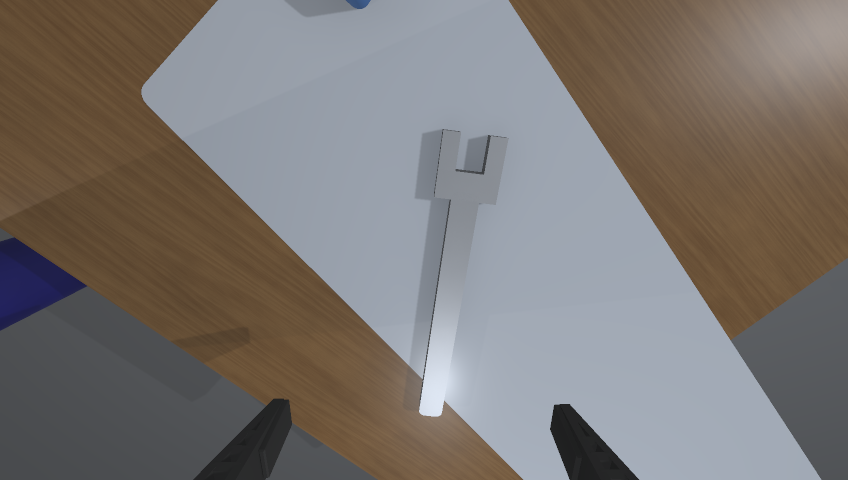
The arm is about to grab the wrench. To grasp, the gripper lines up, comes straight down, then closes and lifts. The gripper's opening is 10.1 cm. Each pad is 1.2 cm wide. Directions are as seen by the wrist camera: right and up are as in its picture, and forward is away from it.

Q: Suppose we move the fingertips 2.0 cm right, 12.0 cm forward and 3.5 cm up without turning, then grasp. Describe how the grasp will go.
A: The fingers miss it, and close on air.

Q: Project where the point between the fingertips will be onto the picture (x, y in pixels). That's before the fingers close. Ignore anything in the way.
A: [450, 285]

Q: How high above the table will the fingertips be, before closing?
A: 2.2 cm

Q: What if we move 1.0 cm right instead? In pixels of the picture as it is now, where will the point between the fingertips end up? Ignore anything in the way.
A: [446, 413]

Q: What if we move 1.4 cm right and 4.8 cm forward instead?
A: [449, 370]

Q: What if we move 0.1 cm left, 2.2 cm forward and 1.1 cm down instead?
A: [420, 416]
